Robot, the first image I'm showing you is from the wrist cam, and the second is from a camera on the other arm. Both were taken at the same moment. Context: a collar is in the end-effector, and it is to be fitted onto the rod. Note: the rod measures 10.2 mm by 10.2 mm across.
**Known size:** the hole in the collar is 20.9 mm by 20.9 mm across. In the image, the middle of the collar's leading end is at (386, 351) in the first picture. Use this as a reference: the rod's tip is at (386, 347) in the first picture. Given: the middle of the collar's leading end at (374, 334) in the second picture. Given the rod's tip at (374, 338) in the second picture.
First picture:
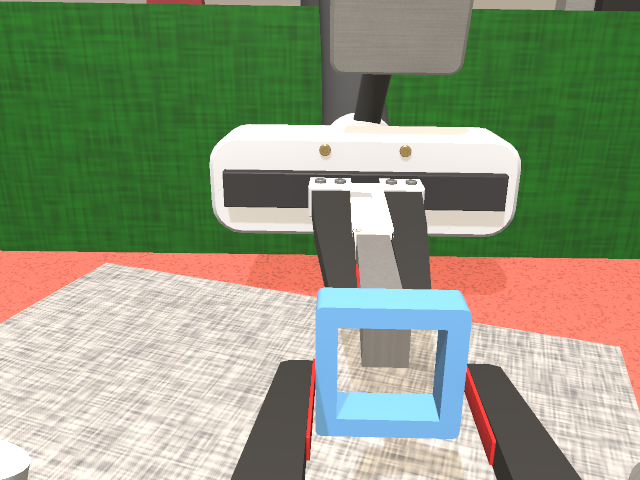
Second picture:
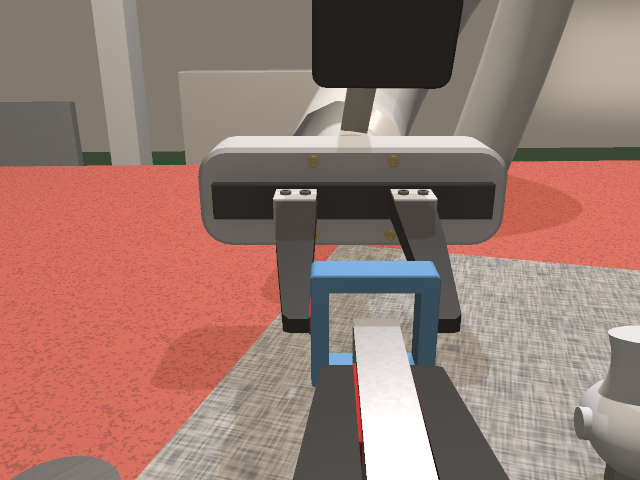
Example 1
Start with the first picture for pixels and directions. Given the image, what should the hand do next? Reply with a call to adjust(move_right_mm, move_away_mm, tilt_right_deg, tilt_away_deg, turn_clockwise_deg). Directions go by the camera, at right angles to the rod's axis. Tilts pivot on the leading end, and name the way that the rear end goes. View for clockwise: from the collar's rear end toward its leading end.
adjust(0.0, 0.0, 0, 0, 0)

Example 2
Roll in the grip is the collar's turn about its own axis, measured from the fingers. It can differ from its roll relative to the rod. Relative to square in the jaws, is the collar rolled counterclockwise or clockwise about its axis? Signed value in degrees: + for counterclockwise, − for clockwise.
0
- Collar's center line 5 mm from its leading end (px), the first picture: (388, 364)
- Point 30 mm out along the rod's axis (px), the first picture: (399, 442)
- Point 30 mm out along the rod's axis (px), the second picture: (366, 284)
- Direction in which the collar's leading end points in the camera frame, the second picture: [0.00, 0.34, -0.94]
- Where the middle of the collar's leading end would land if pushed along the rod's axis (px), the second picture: (374, 338)
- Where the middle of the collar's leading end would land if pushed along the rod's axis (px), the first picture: (386, 347)
